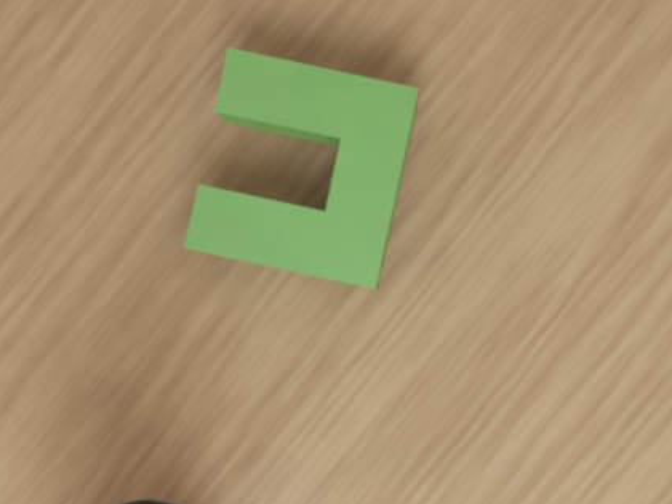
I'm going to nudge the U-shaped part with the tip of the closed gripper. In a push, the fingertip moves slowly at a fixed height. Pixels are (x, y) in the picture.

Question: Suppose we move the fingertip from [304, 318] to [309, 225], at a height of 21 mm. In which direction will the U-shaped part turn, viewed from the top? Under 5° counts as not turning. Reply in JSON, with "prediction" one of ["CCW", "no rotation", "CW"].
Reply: {"prediction": "no rotation"}
